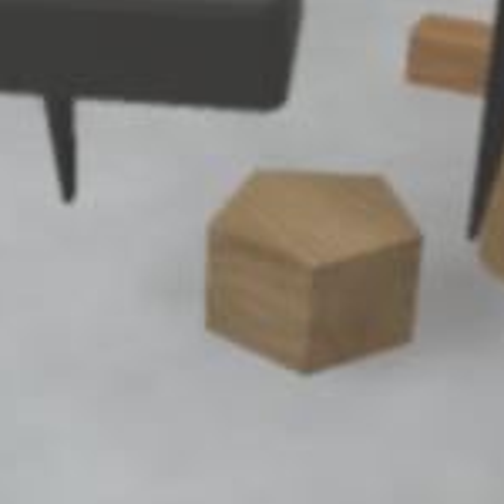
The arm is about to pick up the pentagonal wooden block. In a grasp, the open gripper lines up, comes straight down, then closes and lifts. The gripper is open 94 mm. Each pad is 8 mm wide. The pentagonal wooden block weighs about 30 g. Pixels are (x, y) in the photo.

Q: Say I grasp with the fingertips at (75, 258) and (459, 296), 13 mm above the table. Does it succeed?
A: Yes.
